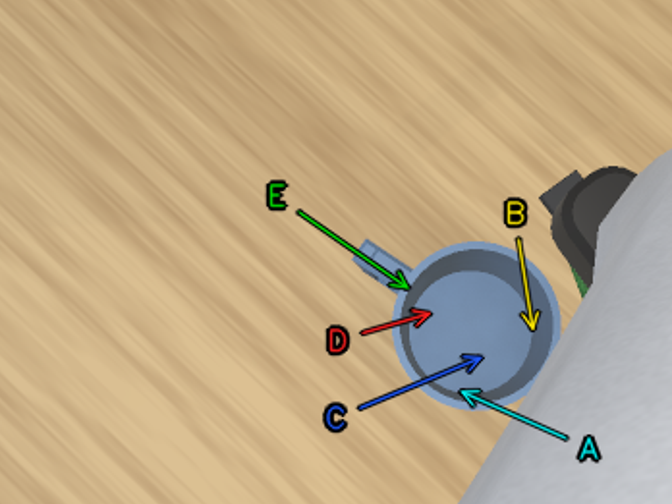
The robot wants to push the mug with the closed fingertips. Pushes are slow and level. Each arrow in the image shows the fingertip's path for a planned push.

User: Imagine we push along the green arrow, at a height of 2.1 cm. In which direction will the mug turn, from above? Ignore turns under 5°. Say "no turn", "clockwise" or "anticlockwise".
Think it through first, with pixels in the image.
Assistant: The push goes from (299, 212) to (407, 287).
In the image, it goes mostly right.
The center of mass is at (462, 322).
The push's line passes through the center of mass.
Pushing right, through the center of mass, slides it with almost no turn.
Answer: no turn
